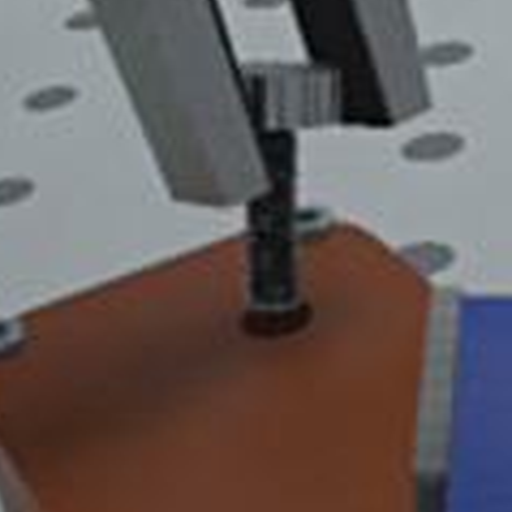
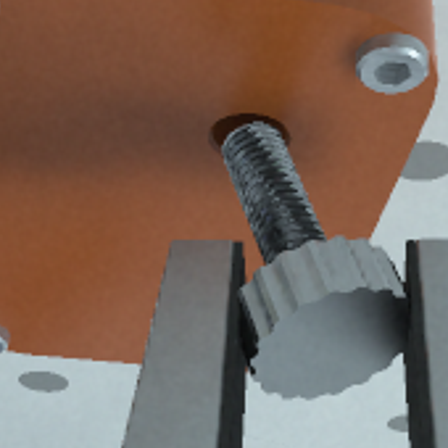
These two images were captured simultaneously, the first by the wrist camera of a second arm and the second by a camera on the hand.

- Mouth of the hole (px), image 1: (276, 317)
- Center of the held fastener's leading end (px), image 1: (271, 305)
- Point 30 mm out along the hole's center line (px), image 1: (220, 53)
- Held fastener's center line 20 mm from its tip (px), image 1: (271, 112)
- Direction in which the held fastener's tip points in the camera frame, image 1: [-0.01, 1.00, 0.10]
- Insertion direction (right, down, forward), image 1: [0.14, 0.90, 0.41]
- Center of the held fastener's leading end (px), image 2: (250, 143)
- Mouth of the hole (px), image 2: (249, 138)
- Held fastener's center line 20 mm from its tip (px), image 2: (317, 303)
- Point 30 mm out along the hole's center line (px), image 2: (237, 436)
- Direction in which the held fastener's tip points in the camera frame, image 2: [-0.31, -0.68, 0.67]
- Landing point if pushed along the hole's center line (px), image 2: (250, 133)
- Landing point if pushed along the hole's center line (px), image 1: (273, 314)
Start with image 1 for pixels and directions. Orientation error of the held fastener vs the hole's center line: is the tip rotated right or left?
Left
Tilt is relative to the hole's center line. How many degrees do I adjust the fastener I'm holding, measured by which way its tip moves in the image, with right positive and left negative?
12°
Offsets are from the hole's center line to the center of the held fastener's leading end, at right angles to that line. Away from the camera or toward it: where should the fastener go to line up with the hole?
Toward it
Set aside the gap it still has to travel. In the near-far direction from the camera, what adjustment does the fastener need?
Move it nearer the camera.
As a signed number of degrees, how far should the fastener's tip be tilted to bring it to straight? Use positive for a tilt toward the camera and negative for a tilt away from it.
-17°
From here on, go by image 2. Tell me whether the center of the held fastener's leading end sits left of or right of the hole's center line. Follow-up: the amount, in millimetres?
0 mm
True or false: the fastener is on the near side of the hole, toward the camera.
True
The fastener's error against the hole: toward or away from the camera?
Toward
